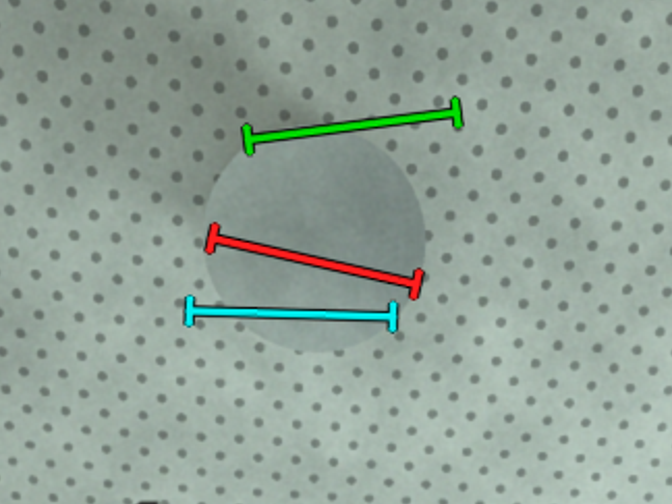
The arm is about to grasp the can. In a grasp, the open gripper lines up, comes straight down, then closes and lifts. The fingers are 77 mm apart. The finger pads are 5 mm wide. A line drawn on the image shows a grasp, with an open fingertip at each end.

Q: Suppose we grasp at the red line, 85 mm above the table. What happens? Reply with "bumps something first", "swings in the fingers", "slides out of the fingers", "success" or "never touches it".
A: success
